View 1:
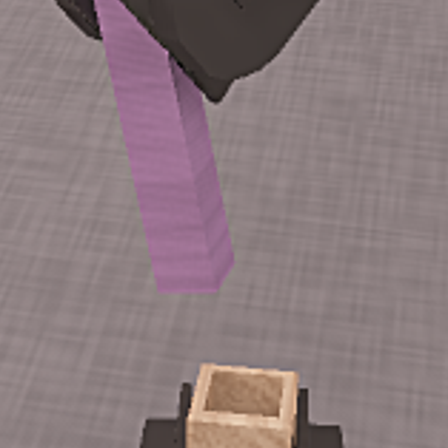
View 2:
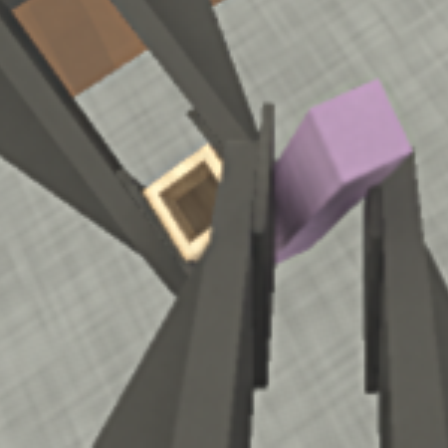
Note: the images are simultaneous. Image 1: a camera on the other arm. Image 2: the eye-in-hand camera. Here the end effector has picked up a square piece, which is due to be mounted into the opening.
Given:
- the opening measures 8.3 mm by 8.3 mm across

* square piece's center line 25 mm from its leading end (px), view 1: [156, 80]
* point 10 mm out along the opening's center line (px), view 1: [247, 313]
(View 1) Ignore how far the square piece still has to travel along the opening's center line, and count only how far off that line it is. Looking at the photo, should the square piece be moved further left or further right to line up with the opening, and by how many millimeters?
Further right, 6 mm
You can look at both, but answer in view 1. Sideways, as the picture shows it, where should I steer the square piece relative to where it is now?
Further right
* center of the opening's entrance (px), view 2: [196, 201]
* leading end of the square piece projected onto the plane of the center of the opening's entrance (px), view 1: [195, 340]
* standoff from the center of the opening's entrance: 8 mm
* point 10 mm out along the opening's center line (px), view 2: [189, 197]
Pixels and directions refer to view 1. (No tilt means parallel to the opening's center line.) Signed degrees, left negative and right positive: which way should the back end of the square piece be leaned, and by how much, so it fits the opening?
+11.9°
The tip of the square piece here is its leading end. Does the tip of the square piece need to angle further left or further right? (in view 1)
Further left
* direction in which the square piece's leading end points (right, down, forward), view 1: [0.18, 0.95, 0.26]
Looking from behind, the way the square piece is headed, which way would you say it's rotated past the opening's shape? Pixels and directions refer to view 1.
Clockwise.
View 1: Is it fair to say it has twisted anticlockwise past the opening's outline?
No
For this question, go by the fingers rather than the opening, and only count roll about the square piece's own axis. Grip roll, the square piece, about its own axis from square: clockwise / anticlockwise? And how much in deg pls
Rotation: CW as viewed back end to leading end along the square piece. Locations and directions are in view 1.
anticlockwise, 26.6°
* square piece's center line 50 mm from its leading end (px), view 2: [338, 157]
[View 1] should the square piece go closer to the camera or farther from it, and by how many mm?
closer to the camera, 11 mm
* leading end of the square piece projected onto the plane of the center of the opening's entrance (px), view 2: [278, 234]
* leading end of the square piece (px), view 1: [197, 278]
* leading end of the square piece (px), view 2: [276, 233]
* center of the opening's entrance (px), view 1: [244, 393]
